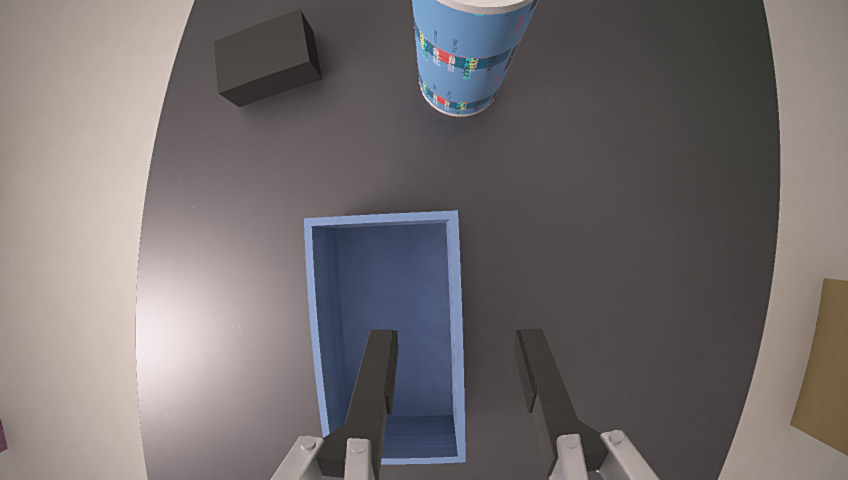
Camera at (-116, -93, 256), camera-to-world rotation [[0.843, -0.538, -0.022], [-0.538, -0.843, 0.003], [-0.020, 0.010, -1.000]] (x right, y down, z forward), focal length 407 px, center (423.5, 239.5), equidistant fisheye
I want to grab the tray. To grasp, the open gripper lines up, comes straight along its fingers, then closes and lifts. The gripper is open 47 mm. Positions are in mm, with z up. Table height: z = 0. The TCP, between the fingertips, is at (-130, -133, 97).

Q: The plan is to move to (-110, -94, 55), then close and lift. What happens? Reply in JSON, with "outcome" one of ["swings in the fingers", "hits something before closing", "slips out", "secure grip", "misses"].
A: {"outcome": "secure grip"}

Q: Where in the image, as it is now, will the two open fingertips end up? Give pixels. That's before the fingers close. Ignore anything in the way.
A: (397, 232) and (491, 232)

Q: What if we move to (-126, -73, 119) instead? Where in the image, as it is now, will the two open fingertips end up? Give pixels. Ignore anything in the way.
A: (310, 205) and (446, 204)

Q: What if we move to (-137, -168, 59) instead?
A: (430, 382) and (521, 380)

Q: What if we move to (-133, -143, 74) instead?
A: (408, 348) and (509, 347)

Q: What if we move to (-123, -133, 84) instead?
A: (414, 323) and (522, 322)

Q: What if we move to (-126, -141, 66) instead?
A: (420, 332) and (517, 331)

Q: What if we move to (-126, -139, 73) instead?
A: (417, 332) and (518, 331)
